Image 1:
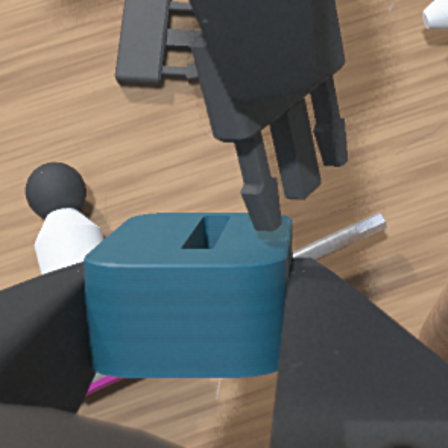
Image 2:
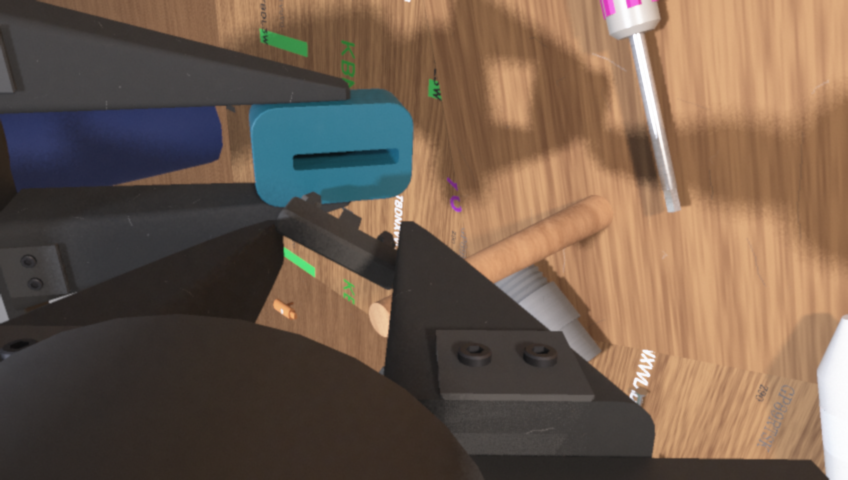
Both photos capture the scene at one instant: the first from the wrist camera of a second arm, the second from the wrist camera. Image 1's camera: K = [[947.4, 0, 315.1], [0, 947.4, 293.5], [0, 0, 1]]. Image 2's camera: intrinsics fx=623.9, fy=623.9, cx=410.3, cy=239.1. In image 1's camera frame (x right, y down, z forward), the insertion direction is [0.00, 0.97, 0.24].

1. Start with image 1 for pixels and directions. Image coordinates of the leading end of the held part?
(304, 193)
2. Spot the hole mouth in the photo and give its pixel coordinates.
(207, 231)
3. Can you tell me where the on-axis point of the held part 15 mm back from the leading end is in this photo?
(287, 112)
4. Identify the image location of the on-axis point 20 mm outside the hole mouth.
(204, 117)
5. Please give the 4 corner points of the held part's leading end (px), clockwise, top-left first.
(253, 230), (330, 159), (349, 159), (274, 231)
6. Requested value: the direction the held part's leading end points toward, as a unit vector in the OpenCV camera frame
[0.18, 0.85, 0.49]
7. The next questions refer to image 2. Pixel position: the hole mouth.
(346, 159)
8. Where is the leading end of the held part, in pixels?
(350, 218)
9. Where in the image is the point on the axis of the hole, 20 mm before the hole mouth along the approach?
(358, 183)
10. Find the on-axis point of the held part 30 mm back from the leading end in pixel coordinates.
(339, 247)
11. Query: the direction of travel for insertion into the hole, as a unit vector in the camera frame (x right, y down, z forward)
[-0.26, -0.46, 0.85]
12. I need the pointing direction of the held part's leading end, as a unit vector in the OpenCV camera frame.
[0.01, -0.30, 0.95]
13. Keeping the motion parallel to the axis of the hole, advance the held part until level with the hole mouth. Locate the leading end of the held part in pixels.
(346, 209)
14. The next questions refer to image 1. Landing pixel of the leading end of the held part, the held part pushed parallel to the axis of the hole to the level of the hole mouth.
(304, 231)
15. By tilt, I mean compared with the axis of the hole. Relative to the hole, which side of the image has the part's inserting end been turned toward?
Right
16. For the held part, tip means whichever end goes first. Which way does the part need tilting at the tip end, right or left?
Left
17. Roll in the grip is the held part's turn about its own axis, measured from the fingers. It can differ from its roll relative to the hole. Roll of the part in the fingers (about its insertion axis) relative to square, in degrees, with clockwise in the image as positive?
29°
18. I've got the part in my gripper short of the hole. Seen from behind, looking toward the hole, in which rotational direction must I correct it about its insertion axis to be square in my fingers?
Counter-clockwise
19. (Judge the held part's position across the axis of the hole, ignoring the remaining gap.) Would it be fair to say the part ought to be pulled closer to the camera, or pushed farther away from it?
pushed
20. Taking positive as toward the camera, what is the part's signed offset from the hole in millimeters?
+1 mm
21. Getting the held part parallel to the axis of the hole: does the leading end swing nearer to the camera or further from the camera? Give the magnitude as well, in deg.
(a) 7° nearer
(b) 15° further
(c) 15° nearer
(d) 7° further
c
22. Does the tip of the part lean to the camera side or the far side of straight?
It leans to the far side, by 15°.
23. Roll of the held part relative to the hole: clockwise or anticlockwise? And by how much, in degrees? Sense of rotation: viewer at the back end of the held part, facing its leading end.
Clockwise, 29°
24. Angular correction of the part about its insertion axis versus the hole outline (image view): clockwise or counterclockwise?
counterclockwise
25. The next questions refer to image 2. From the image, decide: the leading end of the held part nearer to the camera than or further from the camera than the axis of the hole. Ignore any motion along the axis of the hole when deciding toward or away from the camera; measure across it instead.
Further
